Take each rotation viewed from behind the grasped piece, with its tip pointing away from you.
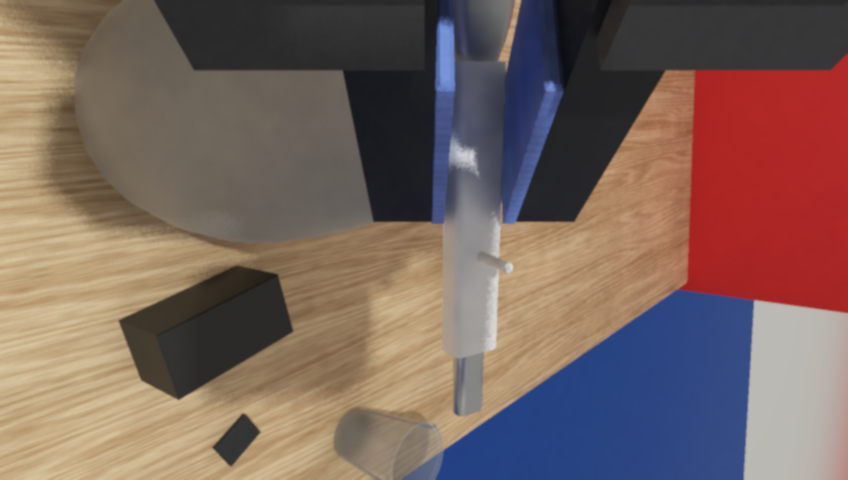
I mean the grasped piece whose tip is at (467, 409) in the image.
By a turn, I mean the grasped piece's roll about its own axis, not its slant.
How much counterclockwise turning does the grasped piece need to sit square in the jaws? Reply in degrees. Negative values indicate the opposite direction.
-31
